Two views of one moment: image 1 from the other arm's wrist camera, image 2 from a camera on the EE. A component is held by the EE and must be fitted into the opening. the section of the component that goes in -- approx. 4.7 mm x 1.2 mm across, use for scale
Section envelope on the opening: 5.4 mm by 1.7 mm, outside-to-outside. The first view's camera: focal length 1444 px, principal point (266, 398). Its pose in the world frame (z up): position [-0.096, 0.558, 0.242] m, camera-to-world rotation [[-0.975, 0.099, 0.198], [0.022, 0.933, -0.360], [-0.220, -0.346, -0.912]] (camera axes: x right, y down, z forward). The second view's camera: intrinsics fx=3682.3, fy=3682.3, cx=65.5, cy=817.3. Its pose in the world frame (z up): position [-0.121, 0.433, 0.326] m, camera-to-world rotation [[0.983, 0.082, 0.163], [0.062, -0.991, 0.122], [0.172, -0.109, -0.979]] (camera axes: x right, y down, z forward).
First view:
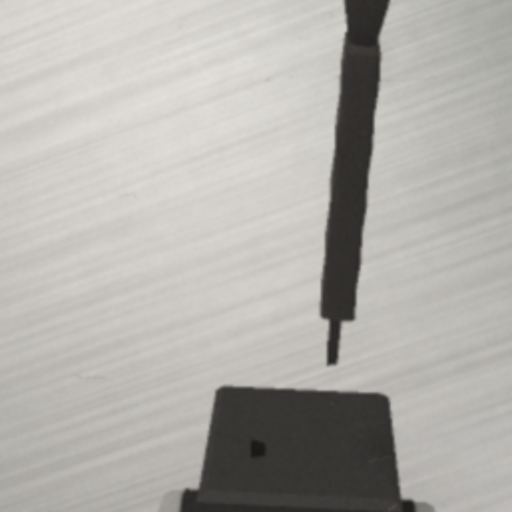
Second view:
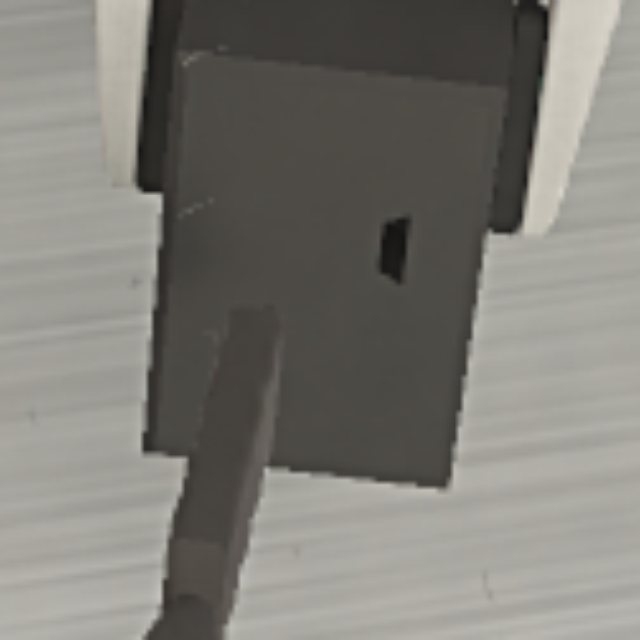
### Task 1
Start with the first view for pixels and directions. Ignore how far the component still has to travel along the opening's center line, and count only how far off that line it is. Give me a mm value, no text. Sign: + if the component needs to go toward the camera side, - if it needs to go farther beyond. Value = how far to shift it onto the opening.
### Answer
1.1
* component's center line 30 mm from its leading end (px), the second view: (202, 567)
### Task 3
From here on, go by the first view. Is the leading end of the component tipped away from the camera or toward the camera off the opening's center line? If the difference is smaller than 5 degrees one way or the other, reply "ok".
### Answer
ok
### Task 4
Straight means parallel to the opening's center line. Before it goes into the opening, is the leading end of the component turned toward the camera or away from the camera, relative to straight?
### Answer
away
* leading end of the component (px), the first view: (331, 358)
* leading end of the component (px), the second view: (262, 335)
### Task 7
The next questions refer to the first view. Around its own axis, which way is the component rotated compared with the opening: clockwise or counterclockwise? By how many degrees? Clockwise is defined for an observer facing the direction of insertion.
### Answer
0.0 degrees
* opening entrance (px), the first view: (258, 448)
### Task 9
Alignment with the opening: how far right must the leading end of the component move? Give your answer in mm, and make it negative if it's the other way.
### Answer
-7.9
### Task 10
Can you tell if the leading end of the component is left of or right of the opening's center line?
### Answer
right
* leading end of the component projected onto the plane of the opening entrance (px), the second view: (276, 249)
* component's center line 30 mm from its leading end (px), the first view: (357, 95)
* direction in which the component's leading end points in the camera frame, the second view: [0.16, -0.57, 0.81]
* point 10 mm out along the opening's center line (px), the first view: (261, 367)
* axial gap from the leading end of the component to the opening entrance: 11.1 mm
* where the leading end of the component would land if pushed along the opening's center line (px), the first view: (326, 447)
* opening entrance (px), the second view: (393, 249)
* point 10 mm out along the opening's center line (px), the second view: (383, 326)
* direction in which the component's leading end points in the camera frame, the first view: [-0.07, 0.89, 0.45]
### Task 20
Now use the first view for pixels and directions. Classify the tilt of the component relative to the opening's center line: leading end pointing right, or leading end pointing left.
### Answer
left
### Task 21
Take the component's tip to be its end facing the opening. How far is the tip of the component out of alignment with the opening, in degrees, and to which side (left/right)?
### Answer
1.9 degrees, left
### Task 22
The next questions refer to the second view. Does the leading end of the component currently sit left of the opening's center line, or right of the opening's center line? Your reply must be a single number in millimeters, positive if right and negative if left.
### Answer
-7.8
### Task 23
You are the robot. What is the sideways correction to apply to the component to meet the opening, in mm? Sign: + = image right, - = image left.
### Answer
+7.8 mm
